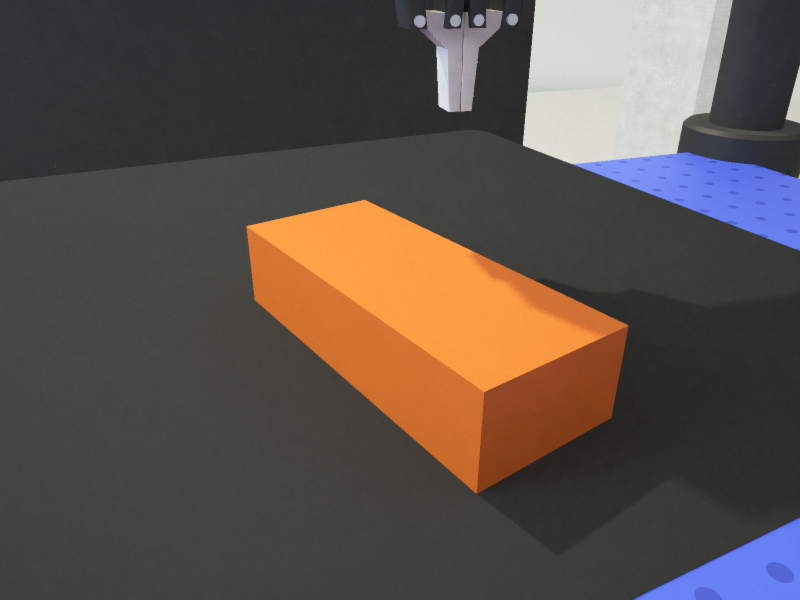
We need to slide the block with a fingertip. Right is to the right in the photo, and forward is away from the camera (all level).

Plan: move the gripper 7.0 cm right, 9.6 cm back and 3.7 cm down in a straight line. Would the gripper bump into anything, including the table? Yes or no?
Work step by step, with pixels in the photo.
Path of the gripper's tip: [454, 108] to [677, 274]
Height above the table: 7.1 cm to 3.4 cm
Nothing is in the way.
Answer: No
